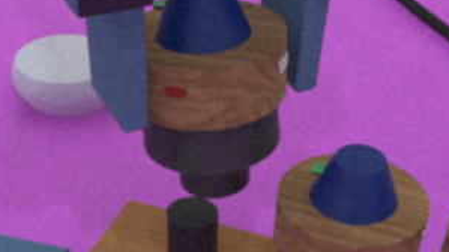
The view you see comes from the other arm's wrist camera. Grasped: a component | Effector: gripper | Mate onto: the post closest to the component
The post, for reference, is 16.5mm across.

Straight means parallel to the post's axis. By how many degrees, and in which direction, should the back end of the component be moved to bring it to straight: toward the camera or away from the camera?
2.1°, toward the camera
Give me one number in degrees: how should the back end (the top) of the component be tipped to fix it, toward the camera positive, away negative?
+2.1°
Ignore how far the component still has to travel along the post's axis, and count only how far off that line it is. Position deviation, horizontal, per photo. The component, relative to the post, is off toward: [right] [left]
Right
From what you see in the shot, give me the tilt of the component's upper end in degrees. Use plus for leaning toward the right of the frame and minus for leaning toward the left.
-5.1°
